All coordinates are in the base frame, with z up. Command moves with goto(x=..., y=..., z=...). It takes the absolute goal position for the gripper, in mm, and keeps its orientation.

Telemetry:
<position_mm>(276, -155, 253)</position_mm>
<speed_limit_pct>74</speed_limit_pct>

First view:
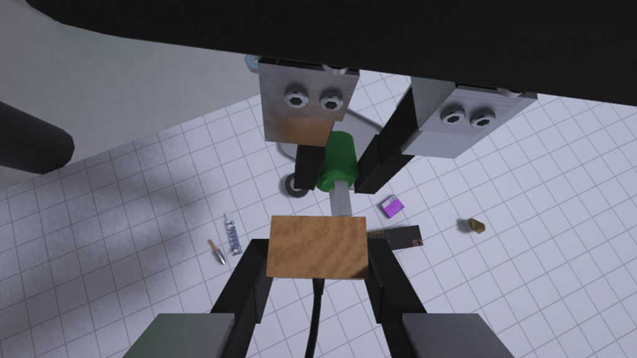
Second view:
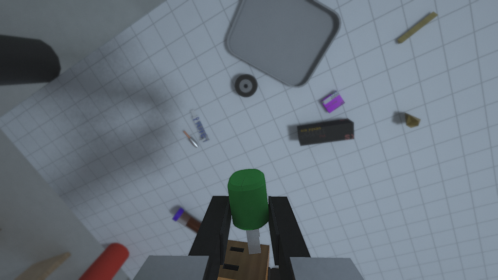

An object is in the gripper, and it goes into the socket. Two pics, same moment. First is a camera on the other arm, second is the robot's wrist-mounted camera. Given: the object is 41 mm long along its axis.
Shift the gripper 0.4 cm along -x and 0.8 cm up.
goto(x=272, y=-155, z=261)
